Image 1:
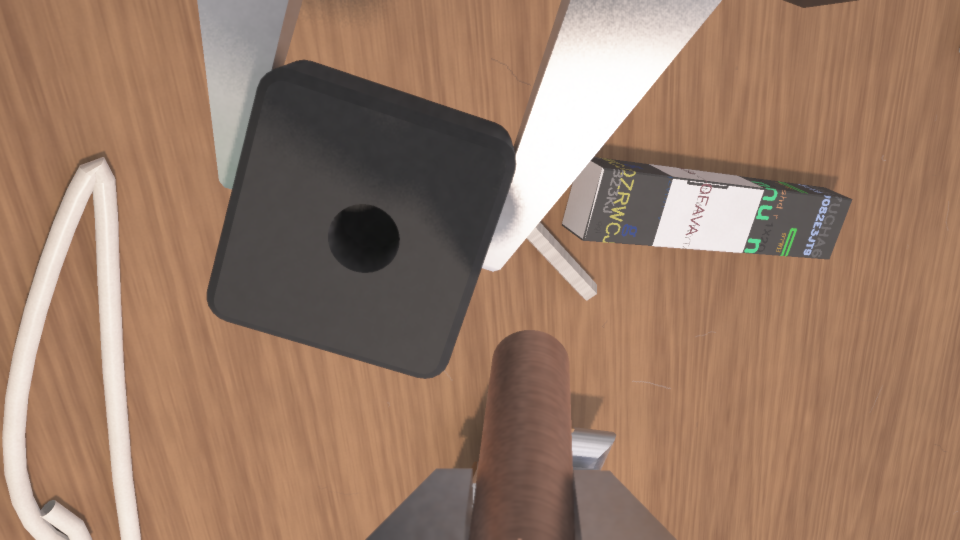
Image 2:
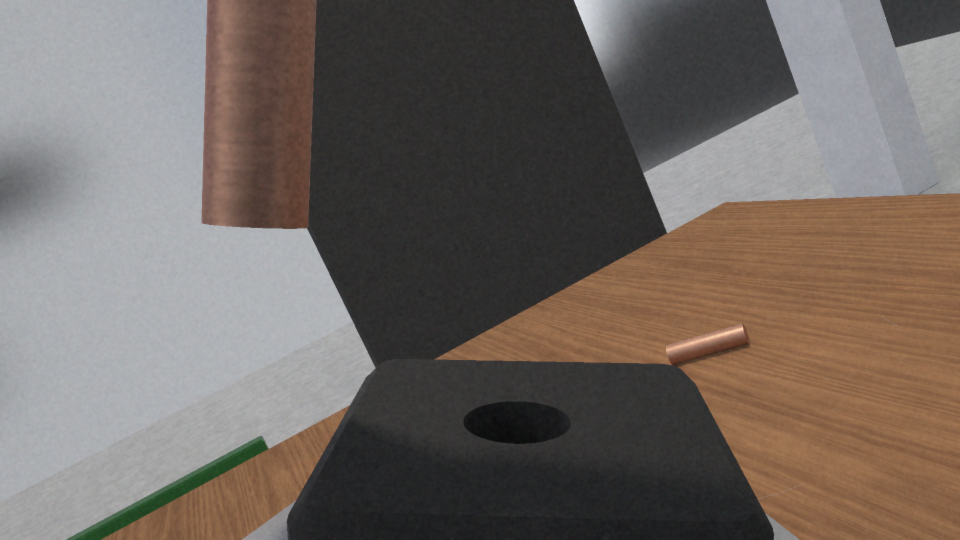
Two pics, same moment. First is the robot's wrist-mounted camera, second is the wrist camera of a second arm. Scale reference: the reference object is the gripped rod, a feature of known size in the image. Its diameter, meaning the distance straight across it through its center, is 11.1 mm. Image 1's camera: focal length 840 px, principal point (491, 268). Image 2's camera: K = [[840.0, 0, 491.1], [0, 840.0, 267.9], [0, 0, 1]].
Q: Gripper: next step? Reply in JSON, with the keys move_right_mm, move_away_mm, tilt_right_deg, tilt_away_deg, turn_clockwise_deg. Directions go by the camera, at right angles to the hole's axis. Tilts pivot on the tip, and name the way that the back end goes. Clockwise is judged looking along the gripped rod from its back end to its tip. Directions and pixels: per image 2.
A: {"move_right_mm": 27.2, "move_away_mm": -9.0, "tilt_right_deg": -4, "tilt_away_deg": -7, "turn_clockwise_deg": 0}
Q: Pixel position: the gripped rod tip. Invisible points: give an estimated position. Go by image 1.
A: (530, 363)
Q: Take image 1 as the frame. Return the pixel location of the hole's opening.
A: (363, 238)
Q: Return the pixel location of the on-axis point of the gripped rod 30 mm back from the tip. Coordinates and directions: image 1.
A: (523, 504)
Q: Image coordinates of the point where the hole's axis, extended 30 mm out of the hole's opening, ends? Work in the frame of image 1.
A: (334, 304)
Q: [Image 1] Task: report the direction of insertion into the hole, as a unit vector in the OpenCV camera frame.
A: [-0.02, -0.31, 0.95]
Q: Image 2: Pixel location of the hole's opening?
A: (517, 421)
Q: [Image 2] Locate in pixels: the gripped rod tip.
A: (255, 225)
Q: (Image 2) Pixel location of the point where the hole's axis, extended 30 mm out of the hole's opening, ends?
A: (519, 137)
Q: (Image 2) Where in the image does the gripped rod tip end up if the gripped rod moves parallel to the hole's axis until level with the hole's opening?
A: (266, 401)
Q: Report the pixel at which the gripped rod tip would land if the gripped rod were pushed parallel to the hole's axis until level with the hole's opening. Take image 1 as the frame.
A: (522, 312)
